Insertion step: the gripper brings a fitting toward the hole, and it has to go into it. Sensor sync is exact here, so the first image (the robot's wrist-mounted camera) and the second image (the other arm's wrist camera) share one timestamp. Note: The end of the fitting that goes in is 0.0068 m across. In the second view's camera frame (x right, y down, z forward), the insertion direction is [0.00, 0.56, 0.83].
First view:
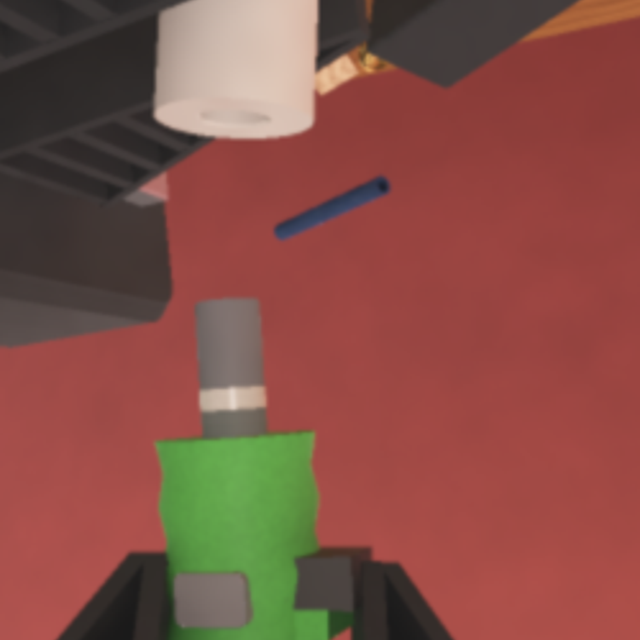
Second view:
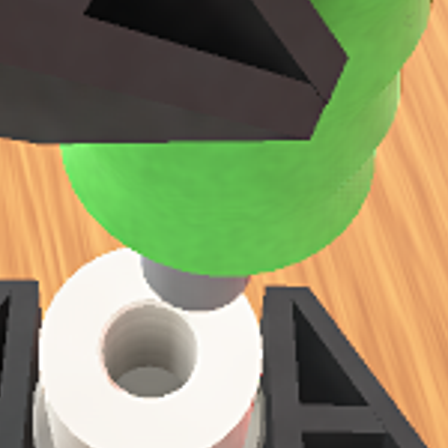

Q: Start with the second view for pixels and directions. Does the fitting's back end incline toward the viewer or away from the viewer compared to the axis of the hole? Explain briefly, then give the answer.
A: Tip at (196, 263)
10 mm back along its center line: (211, 174)
If it were straight, that would be at (202, 189)
The difference has a component of 15.7 px away from the viewer
At about 16.54 px/mm, that's 15.7 / 16.54 = 0.9 mm
Its back end leans asin(0.9 / 10) = 5° that way, so its tip points toward the viewer
So: away
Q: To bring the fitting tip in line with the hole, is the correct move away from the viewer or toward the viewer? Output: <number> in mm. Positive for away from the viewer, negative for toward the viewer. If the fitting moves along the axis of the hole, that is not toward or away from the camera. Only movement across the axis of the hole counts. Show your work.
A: The second view: tip at (196, 263), hole at (150, 349)
The first view: tip at (226, 301), hole at (233, 119)
Let g be the gap along the axis, d the offset away from the second view's camera, and s the offset to the right in the second view
s ≈ 2.7 mm
In the second view it looks 5.1 mm out along the axis: 0.33 g + 0.94 d - 0.04 s = 5.1
In the first view it looks 18.8 mm out along the axis: 0.97 g - 0.1 d + 0.23 s = 18.8
Solving: g = 18.6 mm, d = -1.0 mm
So: +1.0
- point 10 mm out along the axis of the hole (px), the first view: (229, 215)
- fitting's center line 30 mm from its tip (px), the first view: (244, 592)
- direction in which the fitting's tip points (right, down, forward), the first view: [-0.06, -1.00, 0.08]
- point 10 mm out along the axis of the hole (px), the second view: (151, 297)
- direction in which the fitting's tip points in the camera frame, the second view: [-0.05, 0.64, 0.77]
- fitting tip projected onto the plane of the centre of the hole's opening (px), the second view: (186, 366)
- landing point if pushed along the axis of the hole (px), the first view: (234, 126)
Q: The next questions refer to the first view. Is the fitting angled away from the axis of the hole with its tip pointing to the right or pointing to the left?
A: left
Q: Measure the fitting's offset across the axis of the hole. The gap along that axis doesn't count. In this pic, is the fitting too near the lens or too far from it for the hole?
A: Too far
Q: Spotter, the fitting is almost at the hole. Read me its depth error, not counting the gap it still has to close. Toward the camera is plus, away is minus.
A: -2.9 mm
